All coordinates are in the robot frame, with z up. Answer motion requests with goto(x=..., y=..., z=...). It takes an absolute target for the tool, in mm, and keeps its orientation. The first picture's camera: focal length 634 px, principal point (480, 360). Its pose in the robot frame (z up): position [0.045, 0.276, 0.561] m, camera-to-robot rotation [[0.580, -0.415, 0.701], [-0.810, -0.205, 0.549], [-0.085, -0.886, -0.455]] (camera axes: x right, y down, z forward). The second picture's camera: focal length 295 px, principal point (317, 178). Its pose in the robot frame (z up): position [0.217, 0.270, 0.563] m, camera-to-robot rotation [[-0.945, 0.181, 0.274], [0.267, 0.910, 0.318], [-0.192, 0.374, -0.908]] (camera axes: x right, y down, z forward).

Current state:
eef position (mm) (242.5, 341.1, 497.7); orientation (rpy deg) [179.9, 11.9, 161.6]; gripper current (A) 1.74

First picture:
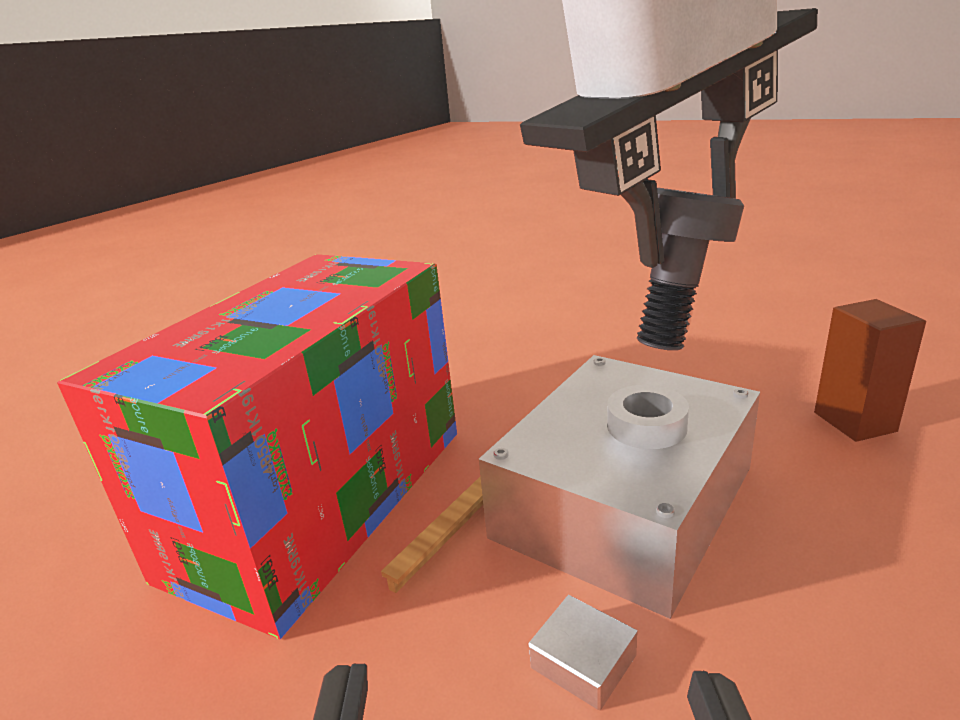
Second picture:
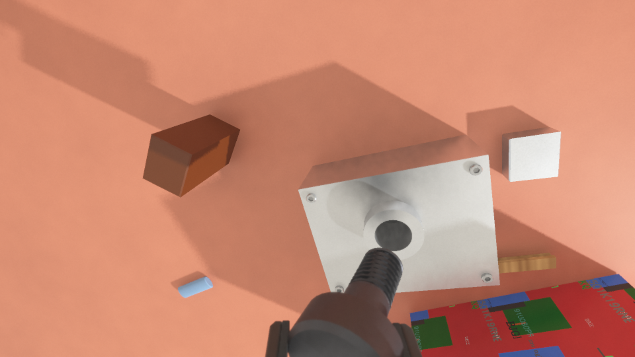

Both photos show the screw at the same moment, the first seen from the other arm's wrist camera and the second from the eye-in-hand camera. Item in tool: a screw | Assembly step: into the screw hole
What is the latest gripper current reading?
1.74 A
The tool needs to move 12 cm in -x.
goto(x=122.5, y=341.1, z=497.7)
